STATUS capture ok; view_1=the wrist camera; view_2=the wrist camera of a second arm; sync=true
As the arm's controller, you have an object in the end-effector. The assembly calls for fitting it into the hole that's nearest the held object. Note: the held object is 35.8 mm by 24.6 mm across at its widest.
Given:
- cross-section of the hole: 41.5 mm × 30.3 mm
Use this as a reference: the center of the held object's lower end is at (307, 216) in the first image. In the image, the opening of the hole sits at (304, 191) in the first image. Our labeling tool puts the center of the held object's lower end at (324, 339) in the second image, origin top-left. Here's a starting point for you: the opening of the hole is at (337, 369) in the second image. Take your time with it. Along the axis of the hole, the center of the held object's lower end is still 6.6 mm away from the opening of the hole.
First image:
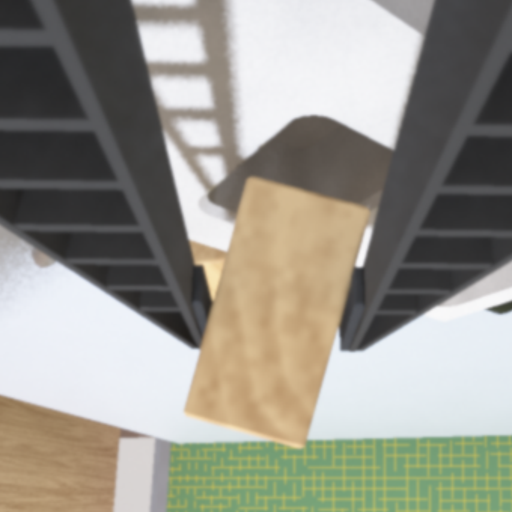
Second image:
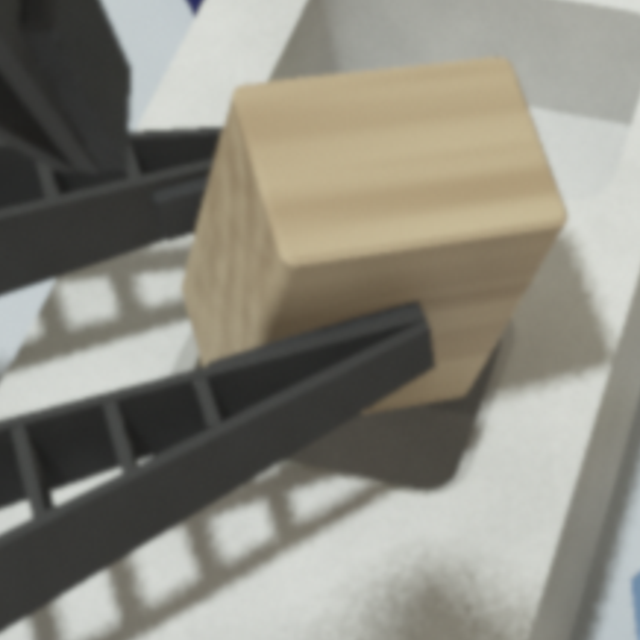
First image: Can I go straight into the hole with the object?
No. Swing the object's tail end 14° right and 13° closer to the camera, pivoting on its leading end. Twist it 35° clockwise, as seen from its tail end. Then slide it straight in.
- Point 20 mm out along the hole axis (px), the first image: (302, 276)
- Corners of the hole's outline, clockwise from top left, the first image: (199, 207), (308, 115), (424, 173), (302, 244)
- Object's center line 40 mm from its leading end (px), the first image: (258, 394)
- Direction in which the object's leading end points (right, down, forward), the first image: [0.27, -0.96, -0.03]
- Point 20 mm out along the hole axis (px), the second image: (324, 279)
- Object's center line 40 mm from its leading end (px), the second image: (389, 186)
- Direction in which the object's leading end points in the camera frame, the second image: [-0.25, 0.46, 0.85]
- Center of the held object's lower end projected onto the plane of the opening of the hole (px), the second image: (329, 367)
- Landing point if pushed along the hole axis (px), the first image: (308, 189)
